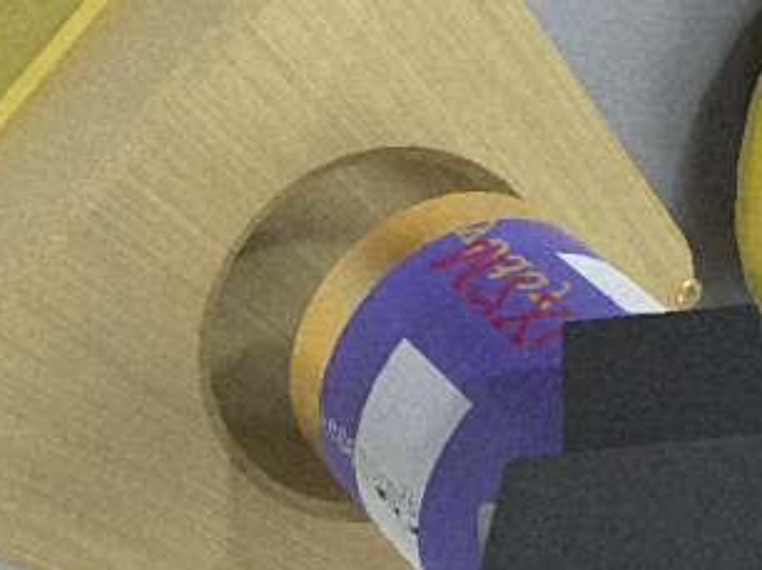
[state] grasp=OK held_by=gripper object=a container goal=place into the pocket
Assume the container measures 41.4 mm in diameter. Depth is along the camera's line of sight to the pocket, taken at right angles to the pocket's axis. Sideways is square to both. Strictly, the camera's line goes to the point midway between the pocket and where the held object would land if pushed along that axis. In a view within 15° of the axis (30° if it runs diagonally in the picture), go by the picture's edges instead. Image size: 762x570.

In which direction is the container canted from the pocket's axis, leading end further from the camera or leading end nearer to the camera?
Nearer

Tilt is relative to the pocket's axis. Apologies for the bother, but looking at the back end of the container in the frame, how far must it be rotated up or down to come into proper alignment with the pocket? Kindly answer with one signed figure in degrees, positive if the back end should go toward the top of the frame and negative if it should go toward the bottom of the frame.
+5.4°

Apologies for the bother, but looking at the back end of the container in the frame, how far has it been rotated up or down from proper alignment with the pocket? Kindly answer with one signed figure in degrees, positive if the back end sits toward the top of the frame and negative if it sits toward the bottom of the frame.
-5.4°

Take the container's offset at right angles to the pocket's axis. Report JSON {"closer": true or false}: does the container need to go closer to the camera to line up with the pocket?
{"closer": false}

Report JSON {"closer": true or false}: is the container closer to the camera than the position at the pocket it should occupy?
{"closer": true}

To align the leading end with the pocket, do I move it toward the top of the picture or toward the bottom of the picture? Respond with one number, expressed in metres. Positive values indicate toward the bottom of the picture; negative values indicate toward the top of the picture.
0.004

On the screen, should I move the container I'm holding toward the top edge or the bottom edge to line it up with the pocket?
bottom

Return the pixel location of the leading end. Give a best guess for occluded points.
[440, 342]

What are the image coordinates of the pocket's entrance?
[400, 350]

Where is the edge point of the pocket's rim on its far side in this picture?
[510, 430]

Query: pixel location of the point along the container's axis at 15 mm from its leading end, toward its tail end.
[508, 407]

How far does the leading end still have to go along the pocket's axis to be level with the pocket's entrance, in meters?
0.010 m

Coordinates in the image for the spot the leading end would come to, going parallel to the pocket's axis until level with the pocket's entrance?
[401, 314]
